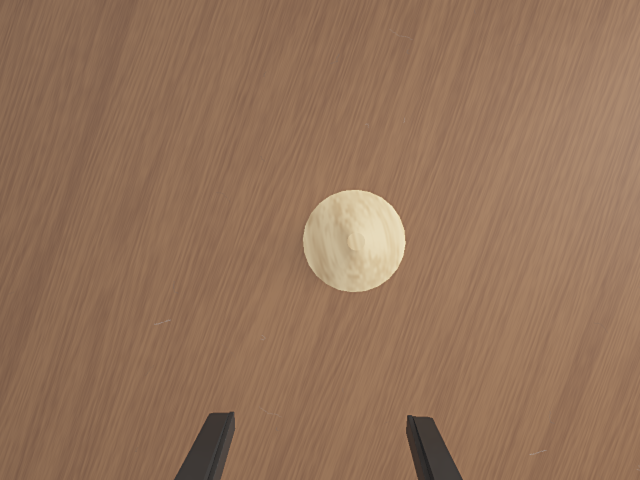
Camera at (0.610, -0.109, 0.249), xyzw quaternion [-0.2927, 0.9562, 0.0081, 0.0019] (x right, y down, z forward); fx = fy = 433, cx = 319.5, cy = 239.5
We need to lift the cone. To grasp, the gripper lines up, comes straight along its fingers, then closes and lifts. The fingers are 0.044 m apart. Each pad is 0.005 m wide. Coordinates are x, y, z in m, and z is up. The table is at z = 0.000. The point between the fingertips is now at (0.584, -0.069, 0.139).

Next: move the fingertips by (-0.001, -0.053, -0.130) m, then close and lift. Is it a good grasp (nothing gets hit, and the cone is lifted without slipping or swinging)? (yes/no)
no

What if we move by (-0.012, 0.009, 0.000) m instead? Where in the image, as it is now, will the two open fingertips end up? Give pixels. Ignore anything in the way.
(255, 474) and (426, 478)

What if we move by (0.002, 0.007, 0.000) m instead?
(213, 439) and (384, 443)
